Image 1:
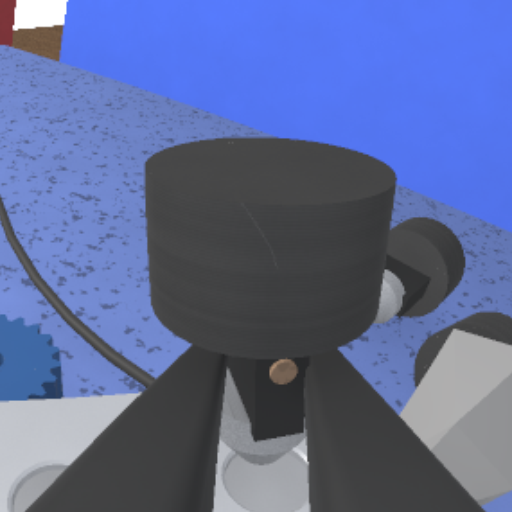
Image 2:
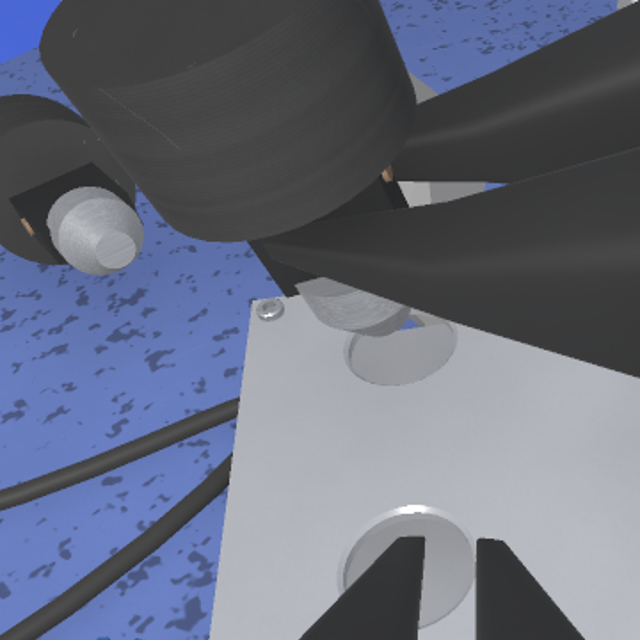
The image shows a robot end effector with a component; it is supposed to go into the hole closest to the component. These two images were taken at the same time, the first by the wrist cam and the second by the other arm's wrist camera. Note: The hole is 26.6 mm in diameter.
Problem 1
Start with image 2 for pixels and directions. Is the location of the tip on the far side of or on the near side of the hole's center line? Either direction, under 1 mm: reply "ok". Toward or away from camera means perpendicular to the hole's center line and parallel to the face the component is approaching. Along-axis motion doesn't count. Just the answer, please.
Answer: Near side

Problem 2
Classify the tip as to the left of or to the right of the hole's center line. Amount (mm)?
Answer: Left, 1.8 mm

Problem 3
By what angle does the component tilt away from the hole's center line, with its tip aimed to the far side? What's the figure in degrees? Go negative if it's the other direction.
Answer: 1

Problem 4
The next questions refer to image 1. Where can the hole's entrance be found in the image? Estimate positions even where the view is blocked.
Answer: [269, 475]

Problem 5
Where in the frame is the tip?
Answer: [260, 449]

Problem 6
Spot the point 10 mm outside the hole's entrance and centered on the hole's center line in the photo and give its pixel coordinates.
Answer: [273, 455]

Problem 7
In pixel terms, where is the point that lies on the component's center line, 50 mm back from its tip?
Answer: [265, 292]

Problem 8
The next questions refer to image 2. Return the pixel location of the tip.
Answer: [384, 316]

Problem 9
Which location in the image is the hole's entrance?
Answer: [400, 341]

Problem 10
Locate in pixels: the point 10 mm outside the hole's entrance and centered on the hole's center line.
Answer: [391, 312]

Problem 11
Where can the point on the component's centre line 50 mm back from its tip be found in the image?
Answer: [283, 139]

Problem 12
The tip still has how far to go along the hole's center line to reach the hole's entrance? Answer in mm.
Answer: 12.8 mm

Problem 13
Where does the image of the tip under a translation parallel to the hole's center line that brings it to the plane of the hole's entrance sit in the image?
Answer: [396, 353]

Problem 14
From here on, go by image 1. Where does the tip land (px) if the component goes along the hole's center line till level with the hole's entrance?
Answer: [256, 474]

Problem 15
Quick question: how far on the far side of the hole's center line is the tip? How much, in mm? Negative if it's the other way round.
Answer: -0.6
